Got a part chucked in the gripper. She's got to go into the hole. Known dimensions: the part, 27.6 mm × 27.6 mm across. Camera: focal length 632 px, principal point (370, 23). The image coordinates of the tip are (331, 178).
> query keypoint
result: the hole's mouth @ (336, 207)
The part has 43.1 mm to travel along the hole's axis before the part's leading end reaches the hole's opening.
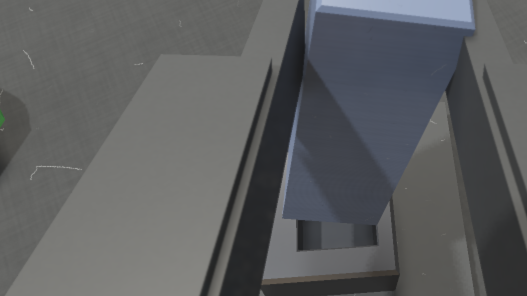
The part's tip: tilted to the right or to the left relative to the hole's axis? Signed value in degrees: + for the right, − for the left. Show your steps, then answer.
Tip at (331, 178)
50 mm back along its center line: (356, 93)
If it were straight, that would be at (326, 105)
The difference has a component of 31.4 px to the right
At about 4.19 px/mm, that's 31.4 / 4.19 = 7.5 mm
Its tail end leans asin(7.5 / 50) = 9° that way, so its tip points to the left
=> -9

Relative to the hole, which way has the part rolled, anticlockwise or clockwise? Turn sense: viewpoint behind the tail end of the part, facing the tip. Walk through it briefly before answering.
Across its tip, its midline runs from (289, 174) to (373, 181)
Matched to the hole, that would run from (288, 178) to (373, 177)
So it's rolled about 5° clockwise
=> clockwise

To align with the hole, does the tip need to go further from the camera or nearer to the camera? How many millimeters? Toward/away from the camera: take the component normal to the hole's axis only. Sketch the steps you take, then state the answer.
Tip at (331, 178), hole at (336, 207)
Gap along the axis ≈ 43.1 mm
Pushed straight in, it lands at (335, 219)
Its miss has a component of 11.2 px nearer to the camera
Scale that way ≈ 2.76 px/mm
Offset = 11.2 / 2.76 = 4.1 mm
=> 4.1 mm further

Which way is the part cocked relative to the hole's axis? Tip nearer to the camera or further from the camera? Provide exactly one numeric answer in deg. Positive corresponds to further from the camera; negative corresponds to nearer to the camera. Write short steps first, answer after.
Tip at (331, 178)
50 mm back along its center line: (356, 93)
If it were straight, that would be at (326, 105)
The difference has a component of 10.8 px further from the camera
At about 3.77 px/mm, that's 10.8 / 3.77 = 2.9 mm
Its tail end leans asin(2.9 / 50) = 3° that way, so its tip points nearer to the camera
=> -3

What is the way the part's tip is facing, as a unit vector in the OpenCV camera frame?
[-0.17, 0.60, 0.78]

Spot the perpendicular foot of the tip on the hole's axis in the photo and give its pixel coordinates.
(333, 165)
